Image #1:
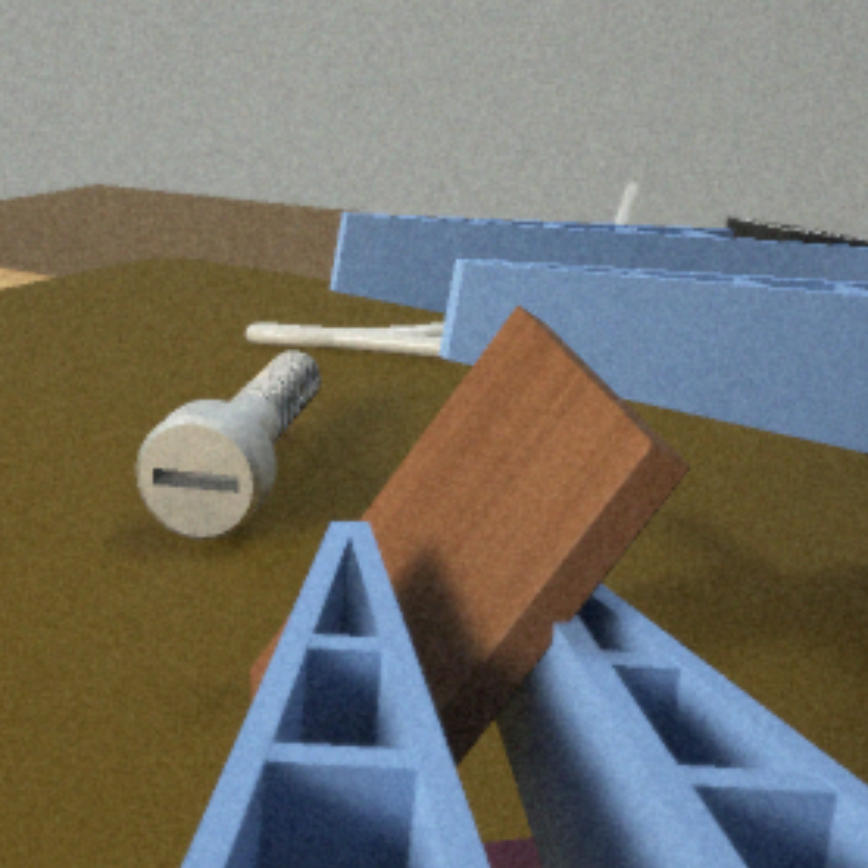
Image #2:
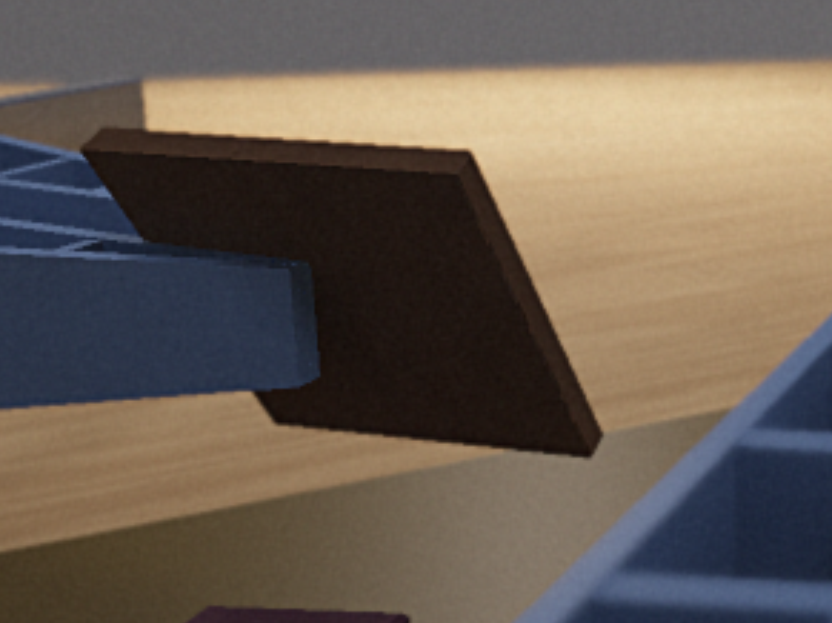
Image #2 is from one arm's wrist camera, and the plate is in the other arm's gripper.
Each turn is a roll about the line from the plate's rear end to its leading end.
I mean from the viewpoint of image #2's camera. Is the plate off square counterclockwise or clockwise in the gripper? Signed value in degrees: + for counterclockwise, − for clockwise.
30
